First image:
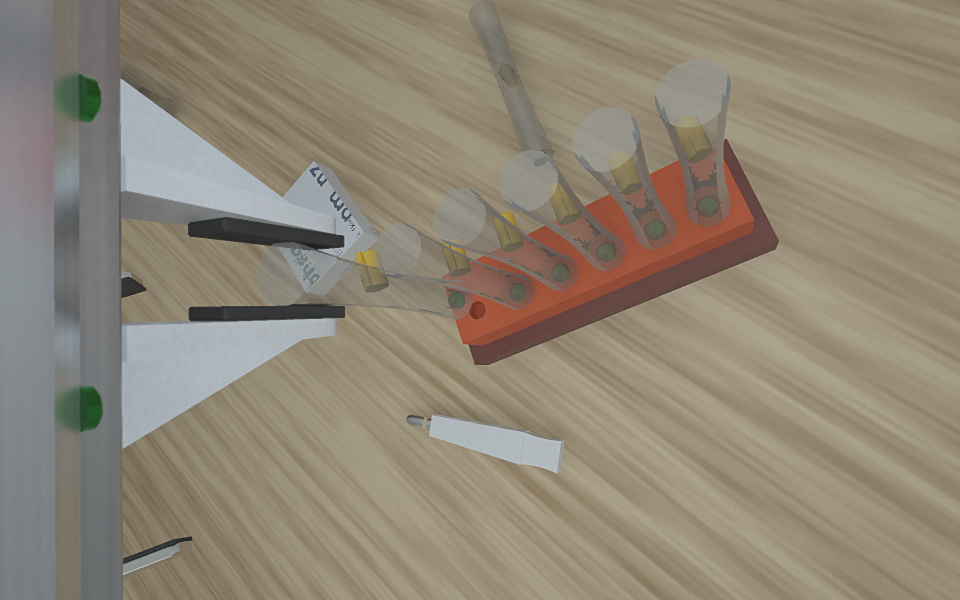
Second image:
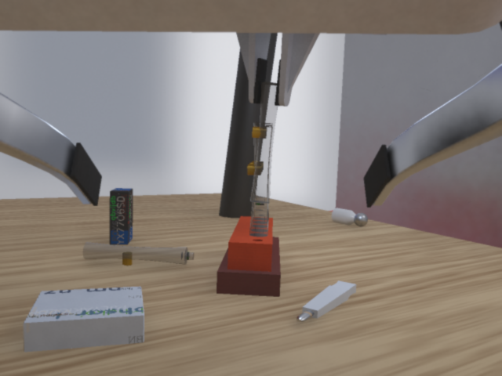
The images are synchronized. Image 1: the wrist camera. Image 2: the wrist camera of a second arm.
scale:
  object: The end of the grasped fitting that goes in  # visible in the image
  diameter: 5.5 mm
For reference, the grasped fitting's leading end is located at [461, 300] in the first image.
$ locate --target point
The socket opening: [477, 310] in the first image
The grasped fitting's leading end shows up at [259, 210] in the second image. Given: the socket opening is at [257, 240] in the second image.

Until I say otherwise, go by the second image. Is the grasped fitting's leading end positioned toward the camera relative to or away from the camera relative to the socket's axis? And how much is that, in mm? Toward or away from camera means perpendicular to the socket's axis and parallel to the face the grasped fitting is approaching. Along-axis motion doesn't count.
away, 3.4 mm

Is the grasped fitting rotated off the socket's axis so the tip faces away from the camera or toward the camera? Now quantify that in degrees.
toward, 1°

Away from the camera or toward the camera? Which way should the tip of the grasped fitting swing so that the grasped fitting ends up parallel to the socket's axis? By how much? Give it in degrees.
away, 1°

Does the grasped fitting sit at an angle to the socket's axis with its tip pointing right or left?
left

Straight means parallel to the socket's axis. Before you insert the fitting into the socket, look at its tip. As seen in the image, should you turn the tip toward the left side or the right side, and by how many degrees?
The right side, 3 degrees

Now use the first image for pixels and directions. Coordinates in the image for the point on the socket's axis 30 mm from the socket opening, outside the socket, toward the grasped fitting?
[433, 300]

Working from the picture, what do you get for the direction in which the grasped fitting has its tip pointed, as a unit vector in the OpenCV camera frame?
[0.40, 0.06, 0.92]

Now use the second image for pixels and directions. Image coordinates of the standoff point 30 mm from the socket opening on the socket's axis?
[259, 191]

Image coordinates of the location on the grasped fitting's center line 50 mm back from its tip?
[267, 128]

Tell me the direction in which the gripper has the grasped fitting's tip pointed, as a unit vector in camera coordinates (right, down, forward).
[-0.09, 0.99, 0.08]

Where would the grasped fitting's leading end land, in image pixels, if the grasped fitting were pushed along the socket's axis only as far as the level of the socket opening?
[258, 239]

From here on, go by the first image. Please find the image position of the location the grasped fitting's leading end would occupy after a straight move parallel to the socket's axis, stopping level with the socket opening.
[485, 306]

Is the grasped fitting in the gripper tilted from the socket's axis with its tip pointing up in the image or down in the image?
up

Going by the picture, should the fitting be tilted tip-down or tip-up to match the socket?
tip-down
